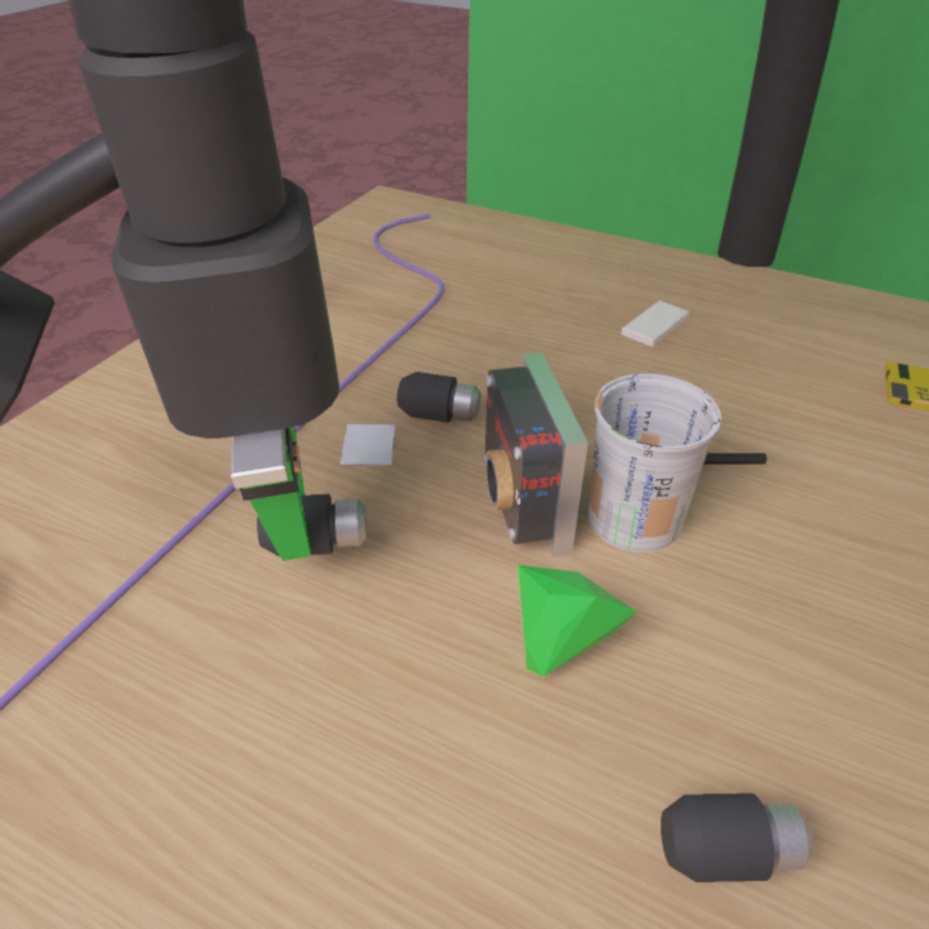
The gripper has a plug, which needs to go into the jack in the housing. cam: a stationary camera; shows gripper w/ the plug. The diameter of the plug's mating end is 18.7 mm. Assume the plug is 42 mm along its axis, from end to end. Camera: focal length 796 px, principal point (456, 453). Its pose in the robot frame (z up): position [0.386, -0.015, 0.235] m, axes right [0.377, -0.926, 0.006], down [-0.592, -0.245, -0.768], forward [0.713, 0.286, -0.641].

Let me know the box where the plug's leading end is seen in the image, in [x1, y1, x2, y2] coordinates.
[364, 505, 367, 538]
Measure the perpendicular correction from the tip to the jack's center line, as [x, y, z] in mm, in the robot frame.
[15.4, 10.1, -3.5]
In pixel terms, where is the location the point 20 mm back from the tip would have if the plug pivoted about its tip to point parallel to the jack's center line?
(315, 528)
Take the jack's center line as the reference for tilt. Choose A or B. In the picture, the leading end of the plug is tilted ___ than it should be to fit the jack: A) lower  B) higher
A
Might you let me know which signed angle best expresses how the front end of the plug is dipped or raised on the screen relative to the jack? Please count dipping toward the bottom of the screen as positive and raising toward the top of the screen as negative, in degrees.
+4°
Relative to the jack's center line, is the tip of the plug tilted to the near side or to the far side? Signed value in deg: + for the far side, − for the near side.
-5
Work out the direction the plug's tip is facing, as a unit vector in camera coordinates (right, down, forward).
[1.00, -0.05, 0.06]
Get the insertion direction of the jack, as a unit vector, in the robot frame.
[0.55, -0.84, 0.00]
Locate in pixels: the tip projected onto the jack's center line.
(361, 497)
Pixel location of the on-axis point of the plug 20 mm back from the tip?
(315, 524)
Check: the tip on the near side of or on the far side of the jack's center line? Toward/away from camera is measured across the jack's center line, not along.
Near side
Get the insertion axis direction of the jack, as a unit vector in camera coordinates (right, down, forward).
[0.98, -0.12, 0.15]
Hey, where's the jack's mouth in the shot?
(491, 480)
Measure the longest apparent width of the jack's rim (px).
44
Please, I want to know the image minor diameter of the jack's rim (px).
8
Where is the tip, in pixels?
(365, 521)
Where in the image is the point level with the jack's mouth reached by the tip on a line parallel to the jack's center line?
(502, 503)
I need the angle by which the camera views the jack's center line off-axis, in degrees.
79
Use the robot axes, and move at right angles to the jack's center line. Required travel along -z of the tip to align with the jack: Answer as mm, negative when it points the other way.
3.5
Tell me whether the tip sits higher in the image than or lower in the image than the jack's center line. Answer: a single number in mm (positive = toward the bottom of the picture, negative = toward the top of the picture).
10.1
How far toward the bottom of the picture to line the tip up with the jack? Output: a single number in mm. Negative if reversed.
-10.1
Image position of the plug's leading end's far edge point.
(366, 521)
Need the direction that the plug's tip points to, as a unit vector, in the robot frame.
[0.44, -0.90, 0.01]
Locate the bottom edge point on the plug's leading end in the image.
(366, 538)
